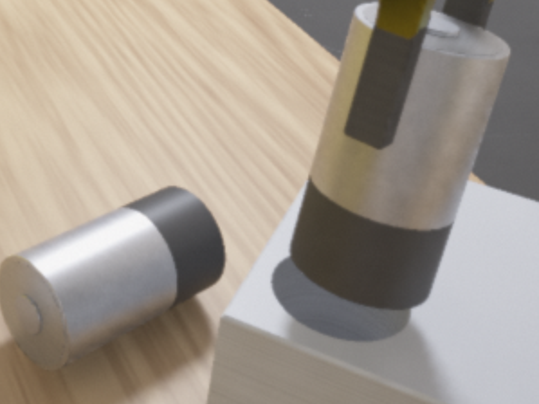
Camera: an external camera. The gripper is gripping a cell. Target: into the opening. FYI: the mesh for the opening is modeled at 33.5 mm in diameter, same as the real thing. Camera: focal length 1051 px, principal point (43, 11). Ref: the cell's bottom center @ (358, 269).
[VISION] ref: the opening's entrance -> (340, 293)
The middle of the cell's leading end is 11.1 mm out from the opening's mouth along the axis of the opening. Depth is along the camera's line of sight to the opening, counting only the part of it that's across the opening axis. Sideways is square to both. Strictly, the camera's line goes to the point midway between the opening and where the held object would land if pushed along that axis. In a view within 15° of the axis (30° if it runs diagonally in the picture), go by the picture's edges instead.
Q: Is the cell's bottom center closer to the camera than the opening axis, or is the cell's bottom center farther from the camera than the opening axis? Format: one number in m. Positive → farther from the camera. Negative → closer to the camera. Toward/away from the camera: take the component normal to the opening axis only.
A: -0.0038
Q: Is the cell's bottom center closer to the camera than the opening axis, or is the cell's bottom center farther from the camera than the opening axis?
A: closer
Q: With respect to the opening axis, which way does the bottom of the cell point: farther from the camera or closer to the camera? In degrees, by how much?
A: closer, 8°
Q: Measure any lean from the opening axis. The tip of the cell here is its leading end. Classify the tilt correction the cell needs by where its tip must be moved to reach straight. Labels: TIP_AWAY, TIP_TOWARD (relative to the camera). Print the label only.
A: TIP_AWAY
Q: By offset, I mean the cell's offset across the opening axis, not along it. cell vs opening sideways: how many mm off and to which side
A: 2.8 mm, right
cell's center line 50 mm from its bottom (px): (417, 74)
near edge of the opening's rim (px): (330, 336)
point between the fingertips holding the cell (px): (404, 119)
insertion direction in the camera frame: [-0.06, 0.90, 0.42]
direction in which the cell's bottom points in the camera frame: [-0.17, 0.93, 0.31]
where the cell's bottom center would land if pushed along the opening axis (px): (349, 306)
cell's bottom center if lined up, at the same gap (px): (348, 256)
